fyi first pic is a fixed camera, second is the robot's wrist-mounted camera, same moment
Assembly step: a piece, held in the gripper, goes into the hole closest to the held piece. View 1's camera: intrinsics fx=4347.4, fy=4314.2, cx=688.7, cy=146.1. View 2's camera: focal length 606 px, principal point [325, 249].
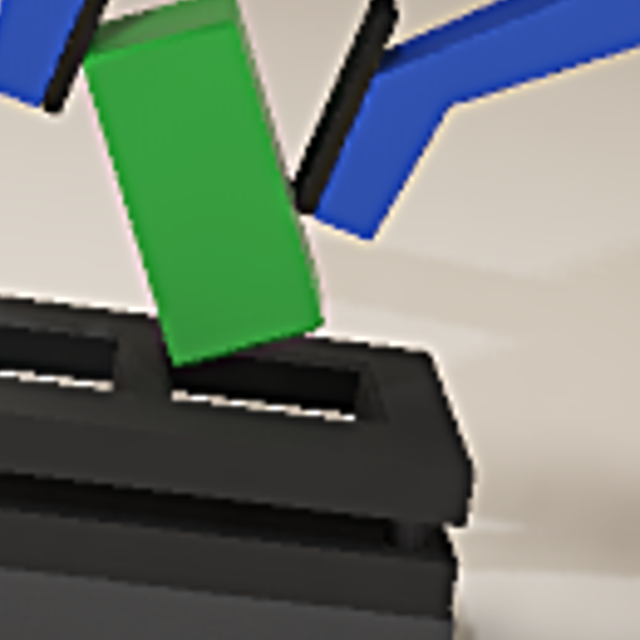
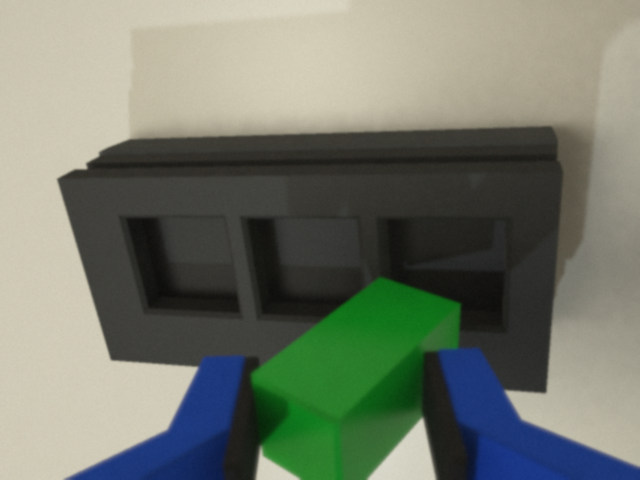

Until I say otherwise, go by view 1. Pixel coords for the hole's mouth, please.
[270, 378]

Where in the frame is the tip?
[249, 327]

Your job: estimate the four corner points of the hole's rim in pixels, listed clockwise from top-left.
[164, 337], [362, 363], [380, 421], [174, 394]

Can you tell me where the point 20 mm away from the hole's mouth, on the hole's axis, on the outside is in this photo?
[298, 212]

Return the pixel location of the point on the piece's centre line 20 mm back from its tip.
[200, 164]

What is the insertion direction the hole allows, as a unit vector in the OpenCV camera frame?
[-0.18, 0.96, 0.20]

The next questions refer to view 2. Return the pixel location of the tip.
[419, 326]

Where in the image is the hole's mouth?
[443, 275]

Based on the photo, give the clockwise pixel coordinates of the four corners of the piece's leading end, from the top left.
[385, 279], [458, 304], [454, 373], [386, 345]

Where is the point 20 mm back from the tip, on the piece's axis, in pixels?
[359, 381]

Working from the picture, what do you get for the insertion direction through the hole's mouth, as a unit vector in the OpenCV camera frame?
[0.24, -0.43, 0.87]

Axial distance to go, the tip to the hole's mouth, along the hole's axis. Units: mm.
7.6 mm

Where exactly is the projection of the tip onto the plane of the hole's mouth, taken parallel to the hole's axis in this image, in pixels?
[423, 306]

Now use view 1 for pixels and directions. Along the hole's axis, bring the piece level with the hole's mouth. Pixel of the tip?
[239, 391]

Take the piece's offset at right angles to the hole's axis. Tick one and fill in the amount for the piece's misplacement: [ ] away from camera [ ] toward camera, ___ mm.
Toward camera, 7.6 mm

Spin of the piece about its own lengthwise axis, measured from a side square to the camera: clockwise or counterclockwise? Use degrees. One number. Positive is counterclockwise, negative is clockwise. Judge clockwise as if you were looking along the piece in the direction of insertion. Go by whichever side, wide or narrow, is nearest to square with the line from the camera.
-4.1

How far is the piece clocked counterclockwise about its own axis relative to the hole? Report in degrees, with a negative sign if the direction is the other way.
-3.1

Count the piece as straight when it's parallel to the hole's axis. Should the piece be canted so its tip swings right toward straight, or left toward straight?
Left

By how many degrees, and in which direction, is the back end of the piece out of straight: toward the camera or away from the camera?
3.4°, toward the camera

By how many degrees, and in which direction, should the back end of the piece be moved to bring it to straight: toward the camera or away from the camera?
3.4°, away from the camera

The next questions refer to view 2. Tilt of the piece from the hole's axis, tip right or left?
Right

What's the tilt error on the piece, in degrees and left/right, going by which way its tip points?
24.5° right

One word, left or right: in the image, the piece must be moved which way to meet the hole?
right

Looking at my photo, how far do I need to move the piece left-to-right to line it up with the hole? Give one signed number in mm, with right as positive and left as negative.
+2.9 mm
